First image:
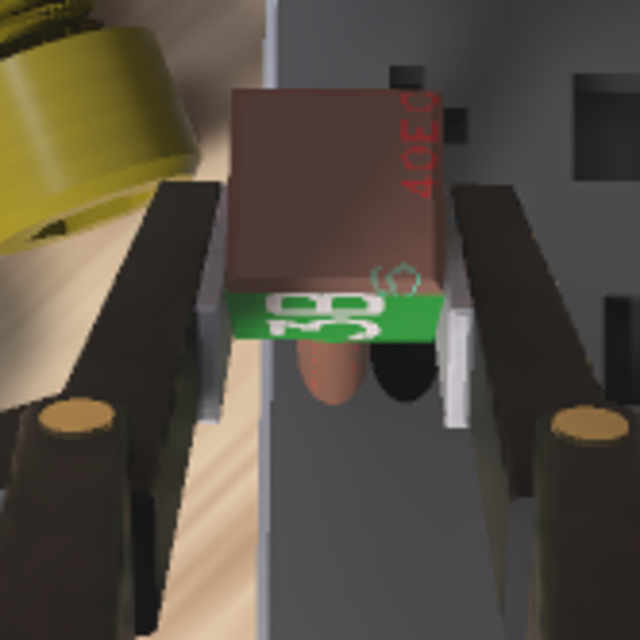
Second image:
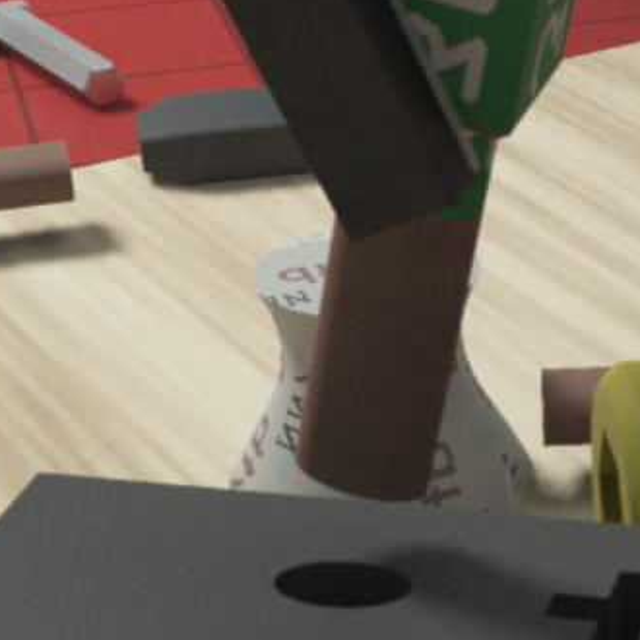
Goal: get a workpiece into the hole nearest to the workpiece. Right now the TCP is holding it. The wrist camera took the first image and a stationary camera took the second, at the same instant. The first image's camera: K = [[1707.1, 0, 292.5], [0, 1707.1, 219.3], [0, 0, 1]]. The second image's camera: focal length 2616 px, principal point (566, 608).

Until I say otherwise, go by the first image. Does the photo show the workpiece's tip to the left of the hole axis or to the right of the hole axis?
left

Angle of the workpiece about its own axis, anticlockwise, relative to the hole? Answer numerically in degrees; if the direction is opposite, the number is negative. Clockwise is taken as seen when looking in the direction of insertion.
0

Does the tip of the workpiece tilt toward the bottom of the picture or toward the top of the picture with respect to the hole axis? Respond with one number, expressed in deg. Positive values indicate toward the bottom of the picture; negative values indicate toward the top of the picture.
13

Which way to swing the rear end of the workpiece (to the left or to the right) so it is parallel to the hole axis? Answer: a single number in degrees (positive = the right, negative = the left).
-1
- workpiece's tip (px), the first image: (333, 349)
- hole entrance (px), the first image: (405, 347)
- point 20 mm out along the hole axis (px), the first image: (411, 346)
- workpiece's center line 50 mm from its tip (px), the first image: (335, 210)
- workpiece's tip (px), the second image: (361, 473)
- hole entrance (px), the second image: (342, 584)
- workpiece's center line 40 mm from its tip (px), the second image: (435, 66)
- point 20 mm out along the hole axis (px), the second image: (326, 382)
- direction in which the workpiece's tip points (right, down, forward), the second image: [-0.20, 0.81, 0.55]
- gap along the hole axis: 7 mm
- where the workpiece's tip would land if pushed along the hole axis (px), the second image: (366, 539)
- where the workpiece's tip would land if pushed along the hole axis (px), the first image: (334, 349)
